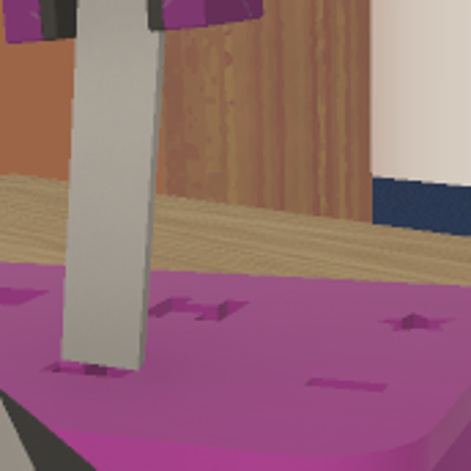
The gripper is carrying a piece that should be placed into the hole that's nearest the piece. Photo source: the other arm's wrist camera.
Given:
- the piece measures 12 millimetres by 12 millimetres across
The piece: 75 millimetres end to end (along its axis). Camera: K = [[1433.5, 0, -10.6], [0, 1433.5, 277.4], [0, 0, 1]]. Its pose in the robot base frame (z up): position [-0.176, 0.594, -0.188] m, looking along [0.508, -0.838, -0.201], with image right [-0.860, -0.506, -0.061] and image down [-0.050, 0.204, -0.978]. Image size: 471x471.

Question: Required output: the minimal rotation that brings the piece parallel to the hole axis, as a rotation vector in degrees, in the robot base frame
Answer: [2, 7, 0]

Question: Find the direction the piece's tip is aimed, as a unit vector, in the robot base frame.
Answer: [0.13, -0.04, -0.99]

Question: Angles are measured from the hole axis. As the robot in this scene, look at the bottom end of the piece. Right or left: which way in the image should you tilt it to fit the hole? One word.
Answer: right

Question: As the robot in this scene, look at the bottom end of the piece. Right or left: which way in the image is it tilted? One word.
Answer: left

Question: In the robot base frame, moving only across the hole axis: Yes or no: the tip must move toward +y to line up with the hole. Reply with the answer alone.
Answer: yes

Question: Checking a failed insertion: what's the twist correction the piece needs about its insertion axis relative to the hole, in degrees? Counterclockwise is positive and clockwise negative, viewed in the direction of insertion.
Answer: -11°

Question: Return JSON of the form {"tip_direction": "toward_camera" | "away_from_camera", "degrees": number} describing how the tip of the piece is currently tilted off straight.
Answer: {"tip_direction": "away_from_camera", "degrees": 5}

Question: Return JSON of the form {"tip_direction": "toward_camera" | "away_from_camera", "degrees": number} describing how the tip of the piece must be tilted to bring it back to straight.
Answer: {"tip_direction": "toward_camera", "degrees": 5}

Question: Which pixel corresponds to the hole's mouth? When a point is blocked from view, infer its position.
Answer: [99, 362]

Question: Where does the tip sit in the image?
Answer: [109, 352]

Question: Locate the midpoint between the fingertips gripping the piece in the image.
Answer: [136, 31]

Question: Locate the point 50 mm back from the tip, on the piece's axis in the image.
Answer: [127, 28]

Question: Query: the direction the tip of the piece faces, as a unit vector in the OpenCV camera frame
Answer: [-0.03, 0.95, 0.30]

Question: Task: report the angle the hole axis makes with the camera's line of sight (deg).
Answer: 75°

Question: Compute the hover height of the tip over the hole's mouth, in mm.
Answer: 1.2 mm

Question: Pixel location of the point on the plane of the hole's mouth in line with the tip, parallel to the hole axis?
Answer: [109, 360]
